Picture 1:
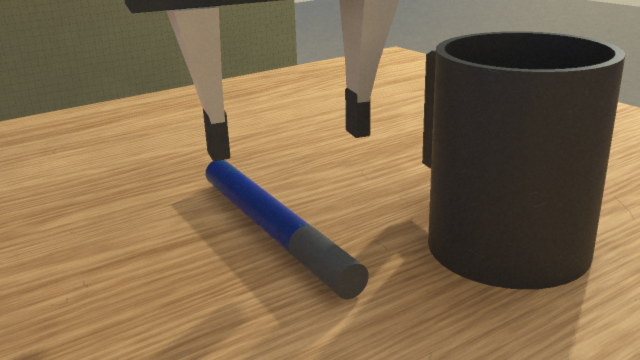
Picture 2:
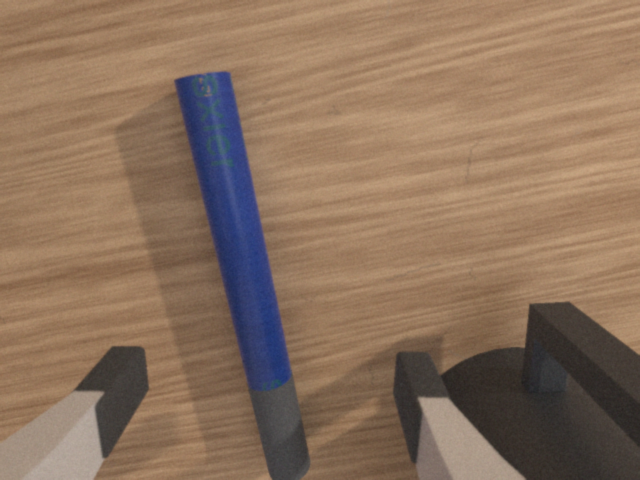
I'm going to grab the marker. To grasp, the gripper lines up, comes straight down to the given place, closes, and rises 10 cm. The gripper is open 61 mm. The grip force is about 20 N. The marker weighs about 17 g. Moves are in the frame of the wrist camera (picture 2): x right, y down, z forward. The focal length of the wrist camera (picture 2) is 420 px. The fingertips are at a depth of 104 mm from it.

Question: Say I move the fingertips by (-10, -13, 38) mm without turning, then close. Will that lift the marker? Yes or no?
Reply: Yes
